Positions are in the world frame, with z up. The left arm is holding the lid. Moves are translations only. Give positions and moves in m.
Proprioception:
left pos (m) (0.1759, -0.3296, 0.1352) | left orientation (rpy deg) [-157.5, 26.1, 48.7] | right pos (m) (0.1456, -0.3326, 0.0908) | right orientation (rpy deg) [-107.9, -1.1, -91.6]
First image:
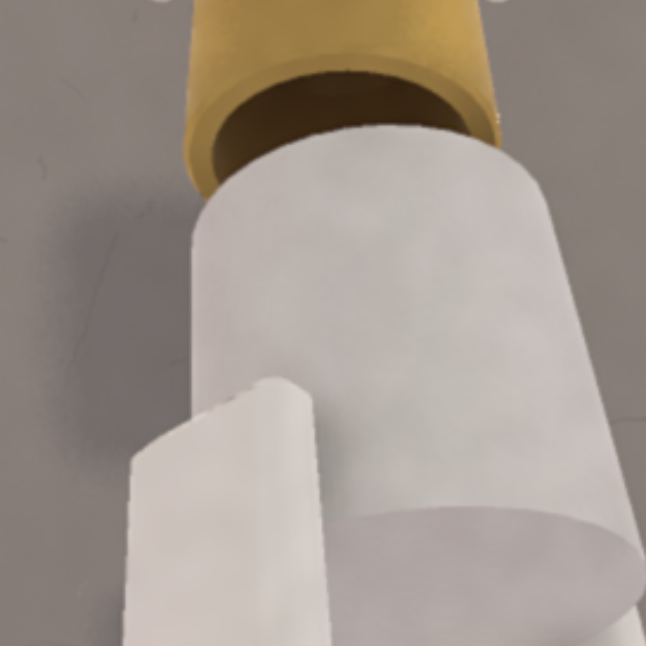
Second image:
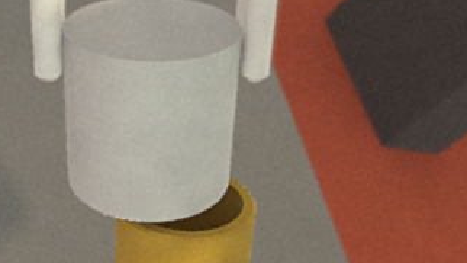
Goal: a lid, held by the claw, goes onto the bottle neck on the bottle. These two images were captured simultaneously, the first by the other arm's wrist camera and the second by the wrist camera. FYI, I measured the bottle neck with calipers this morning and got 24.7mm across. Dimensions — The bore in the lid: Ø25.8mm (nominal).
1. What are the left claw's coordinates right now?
(0.1759, -0.3296, 0.1352)
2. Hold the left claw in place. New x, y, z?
(0.1759, -0.3296, 0.1352)
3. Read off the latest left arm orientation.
[-157.5, 26.1, 48.7]
